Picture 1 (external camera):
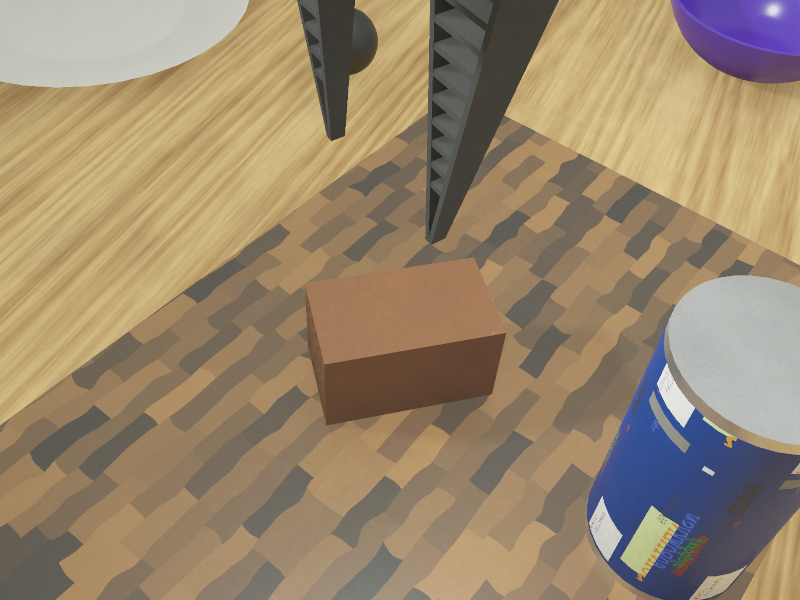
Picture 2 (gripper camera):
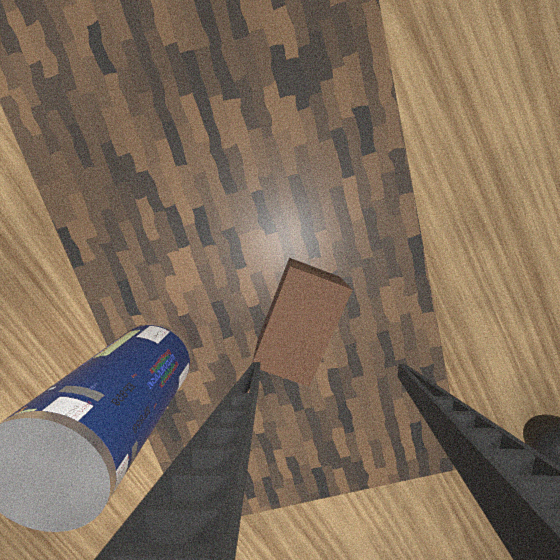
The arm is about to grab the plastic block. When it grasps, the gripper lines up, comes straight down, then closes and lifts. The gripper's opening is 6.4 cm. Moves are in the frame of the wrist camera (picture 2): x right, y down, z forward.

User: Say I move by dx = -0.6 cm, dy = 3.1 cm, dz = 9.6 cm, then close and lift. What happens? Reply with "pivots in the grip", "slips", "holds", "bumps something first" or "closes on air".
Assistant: slips

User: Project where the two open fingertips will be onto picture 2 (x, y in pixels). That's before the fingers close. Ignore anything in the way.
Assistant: (261, 369) and (340, 370)

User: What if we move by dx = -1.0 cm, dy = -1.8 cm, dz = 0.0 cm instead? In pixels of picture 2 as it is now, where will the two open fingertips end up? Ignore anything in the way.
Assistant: (239, 330) and (376, 332)

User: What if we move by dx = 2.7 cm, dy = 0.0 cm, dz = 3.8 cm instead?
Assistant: (310, 348) and (416, 349)

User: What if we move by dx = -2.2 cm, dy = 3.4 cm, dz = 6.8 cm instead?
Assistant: (236, 386) and (327, 388)

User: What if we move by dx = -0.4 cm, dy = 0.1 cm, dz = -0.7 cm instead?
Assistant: (251, 375) and (395, 377)
